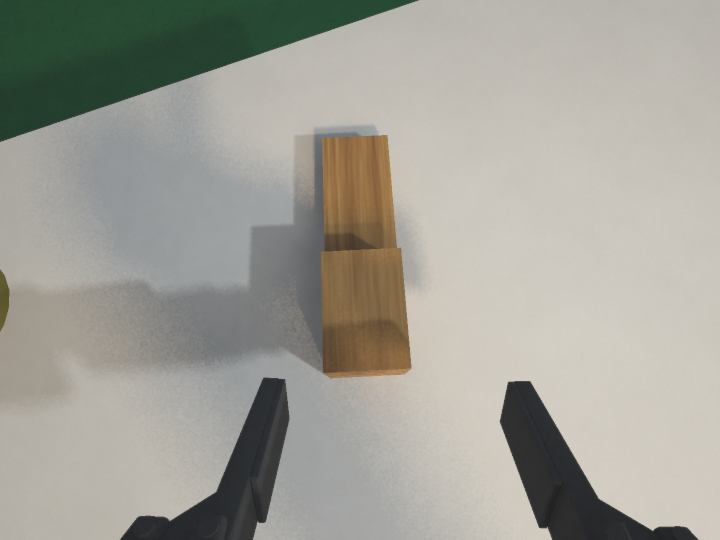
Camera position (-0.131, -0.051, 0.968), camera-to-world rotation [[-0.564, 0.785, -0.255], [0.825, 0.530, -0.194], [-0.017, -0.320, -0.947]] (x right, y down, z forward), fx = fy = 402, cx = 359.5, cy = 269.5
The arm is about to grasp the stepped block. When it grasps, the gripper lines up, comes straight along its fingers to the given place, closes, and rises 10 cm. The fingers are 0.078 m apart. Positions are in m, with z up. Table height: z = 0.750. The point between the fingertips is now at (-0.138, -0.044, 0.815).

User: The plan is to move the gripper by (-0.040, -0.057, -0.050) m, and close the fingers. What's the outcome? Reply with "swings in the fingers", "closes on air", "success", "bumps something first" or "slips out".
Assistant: success
